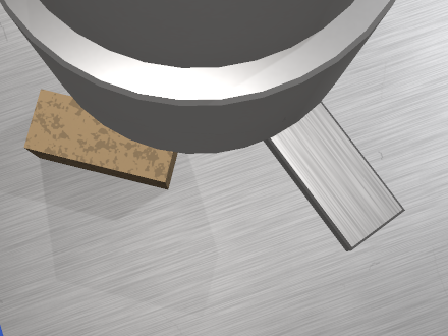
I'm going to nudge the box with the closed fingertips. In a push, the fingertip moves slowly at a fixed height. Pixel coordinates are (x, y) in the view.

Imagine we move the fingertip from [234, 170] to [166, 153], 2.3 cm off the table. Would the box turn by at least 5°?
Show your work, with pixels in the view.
In the view, it goes mostly left.
The center of mass is at [106, 141].
The push's line passes through the center of mass.
Pushing left, through the center of mass, slides it with almost no turn.
Answer: No.
